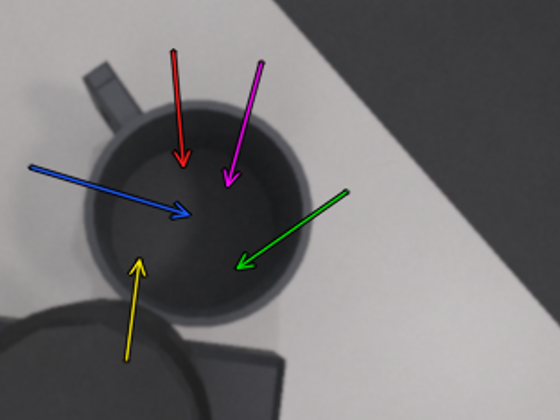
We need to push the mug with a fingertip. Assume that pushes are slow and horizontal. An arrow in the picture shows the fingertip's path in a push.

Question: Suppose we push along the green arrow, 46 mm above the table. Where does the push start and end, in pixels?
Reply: From (346, 192) to (237, 268)

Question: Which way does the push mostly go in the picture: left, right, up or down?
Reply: left

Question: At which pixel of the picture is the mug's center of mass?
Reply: (186, 211)

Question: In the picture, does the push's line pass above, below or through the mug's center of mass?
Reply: Below it

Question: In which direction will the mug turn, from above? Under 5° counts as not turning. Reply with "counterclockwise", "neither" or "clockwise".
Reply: clockwise
